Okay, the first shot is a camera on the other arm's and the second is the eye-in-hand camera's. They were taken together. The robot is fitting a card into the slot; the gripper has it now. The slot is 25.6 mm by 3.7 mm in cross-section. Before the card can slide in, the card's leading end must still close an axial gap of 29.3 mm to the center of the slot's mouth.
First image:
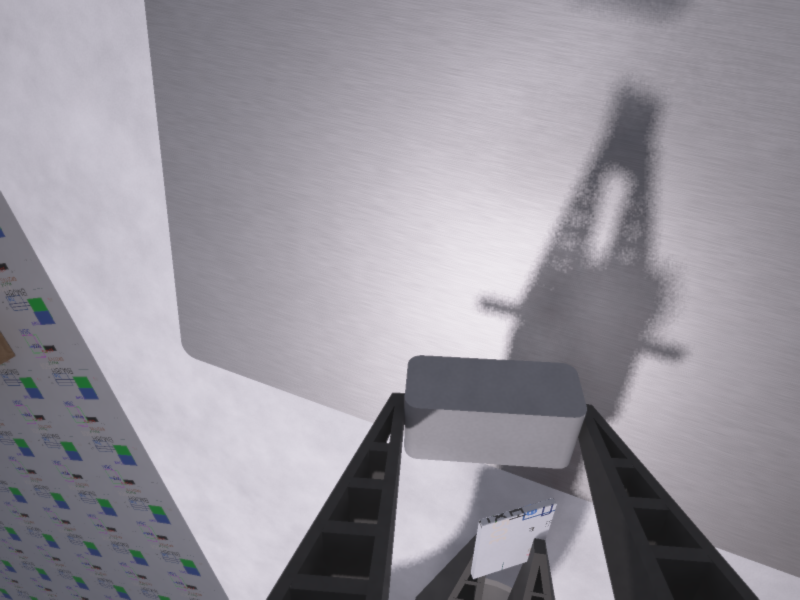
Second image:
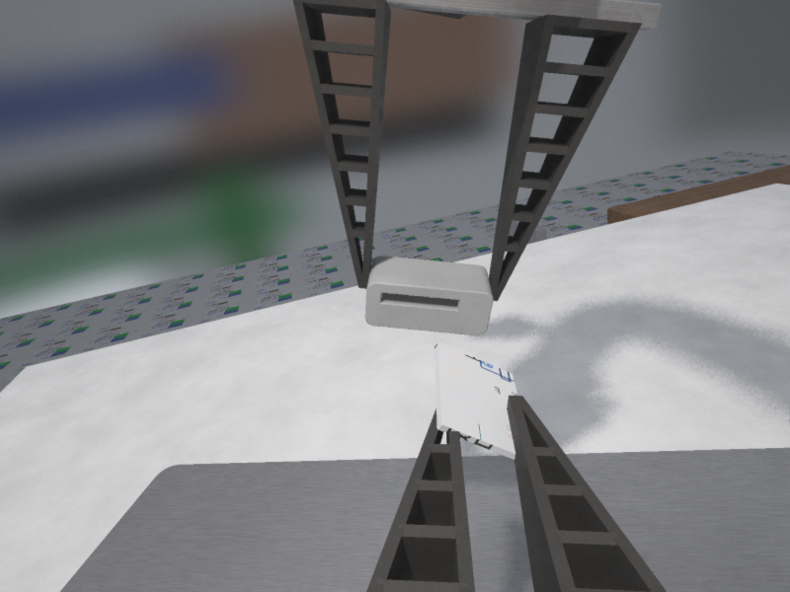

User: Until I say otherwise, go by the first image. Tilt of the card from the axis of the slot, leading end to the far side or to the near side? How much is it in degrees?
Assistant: far side, 1°

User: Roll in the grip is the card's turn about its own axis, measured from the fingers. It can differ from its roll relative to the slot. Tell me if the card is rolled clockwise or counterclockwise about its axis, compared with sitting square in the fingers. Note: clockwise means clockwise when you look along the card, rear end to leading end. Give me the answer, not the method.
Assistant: clockwise

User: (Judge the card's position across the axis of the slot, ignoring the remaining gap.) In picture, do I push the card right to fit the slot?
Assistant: No

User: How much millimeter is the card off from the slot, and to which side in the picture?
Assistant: 15 mm to the right

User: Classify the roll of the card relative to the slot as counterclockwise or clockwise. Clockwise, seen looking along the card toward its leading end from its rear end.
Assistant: clockwise

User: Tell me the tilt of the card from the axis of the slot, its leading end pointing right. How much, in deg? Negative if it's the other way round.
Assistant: -1
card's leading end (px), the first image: [518, 511]
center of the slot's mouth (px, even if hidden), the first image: [473, 444]
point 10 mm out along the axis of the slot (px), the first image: [470, 467]
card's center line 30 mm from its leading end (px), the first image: [506, 562]
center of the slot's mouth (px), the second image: [419, 301]
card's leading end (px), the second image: [473, 360]
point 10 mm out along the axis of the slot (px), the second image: [419, 318]
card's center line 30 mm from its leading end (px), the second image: [485, 438]
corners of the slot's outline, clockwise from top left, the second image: [381, 293], [459, 300], [457, 310], [381, 302]
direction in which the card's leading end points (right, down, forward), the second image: [0.05, -0.50, 0.87]
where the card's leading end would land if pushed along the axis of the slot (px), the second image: [466, 305]
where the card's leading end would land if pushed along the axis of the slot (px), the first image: [534, 449]
